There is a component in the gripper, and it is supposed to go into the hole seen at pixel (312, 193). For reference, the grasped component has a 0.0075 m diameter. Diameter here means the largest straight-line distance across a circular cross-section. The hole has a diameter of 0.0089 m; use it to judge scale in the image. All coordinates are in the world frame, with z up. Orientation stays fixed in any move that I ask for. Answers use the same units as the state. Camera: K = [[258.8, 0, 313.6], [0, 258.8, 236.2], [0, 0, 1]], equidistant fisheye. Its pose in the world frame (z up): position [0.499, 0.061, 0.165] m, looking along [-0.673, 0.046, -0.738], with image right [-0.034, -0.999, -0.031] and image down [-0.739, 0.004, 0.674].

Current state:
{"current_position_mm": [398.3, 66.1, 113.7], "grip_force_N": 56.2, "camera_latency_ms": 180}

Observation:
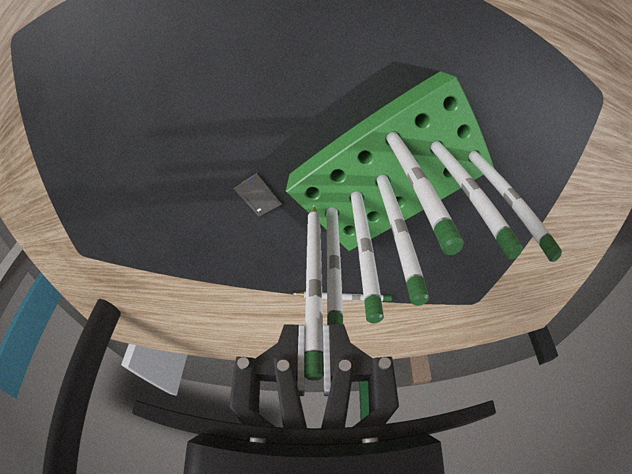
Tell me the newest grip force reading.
56.2 N
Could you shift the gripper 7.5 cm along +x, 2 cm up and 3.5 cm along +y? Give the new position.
[473.3, 101.1, 133.7]
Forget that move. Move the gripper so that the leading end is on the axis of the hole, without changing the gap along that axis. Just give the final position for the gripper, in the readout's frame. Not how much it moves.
[406.1, 66.8, 113.7]
